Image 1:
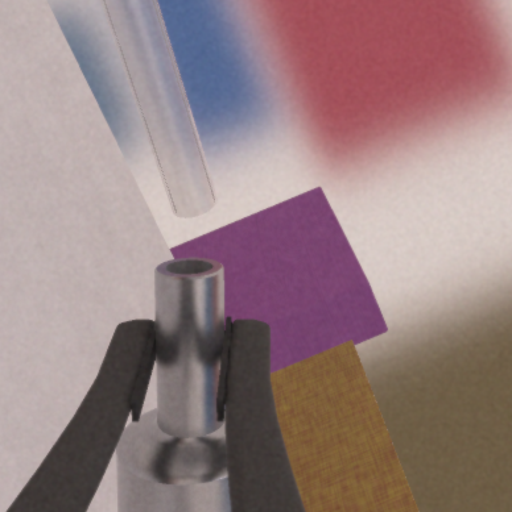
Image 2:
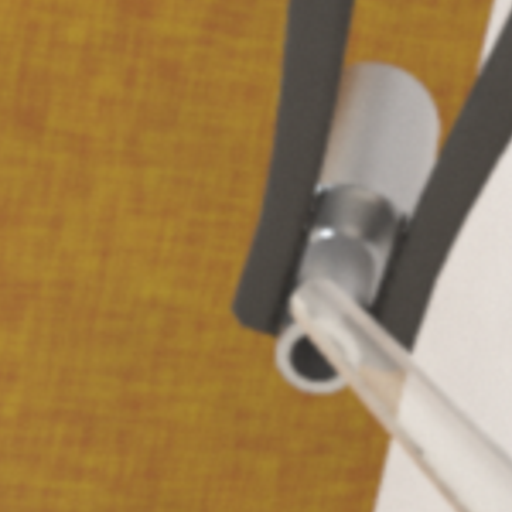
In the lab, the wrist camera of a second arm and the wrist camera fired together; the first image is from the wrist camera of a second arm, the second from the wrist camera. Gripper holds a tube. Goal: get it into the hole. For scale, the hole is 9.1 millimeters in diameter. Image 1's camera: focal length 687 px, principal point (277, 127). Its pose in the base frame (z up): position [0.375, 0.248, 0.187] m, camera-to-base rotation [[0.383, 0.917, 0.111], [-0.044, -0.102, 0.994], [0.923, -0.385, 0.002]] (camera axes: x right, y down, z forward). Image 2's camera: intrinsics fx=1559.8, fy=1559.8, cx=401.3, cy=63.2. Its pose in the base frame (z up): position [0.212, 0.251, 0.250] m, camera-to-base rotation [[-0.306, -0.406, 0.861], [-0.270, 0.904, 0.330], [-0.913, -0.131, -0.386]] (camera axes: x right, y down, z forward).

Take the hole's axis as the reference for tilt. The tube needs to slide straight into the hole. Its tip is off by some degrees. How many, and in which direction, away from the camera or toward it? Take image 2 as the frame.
19.2 degrees, away from the camera.

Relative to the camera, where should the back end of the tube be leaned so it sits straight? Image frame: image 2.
Away from the camera

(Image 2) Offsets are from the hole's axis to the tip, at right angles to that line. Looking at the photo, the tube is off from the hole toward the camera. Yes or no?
Yes

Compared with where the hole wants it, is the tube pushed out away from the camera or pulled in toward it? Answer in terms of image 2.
Pulled in
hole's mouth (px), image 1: (189, 266)
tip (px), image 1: (195, 204)
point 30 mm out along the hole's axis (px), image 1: (187, 112)
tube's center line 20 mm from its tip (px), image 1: (160, 96)
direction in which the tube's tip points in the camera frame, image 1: [0.22, 0.88, 0.43]
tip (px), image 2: (317, 304)
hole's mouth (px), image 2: (317, 357)
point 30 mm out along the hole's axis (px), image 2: (292, 465)
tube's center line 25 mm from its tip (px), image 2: (356, 345)
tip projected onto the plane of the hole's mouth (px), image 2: (329, 254)
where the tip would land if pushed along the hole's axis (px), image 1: (196, 299)
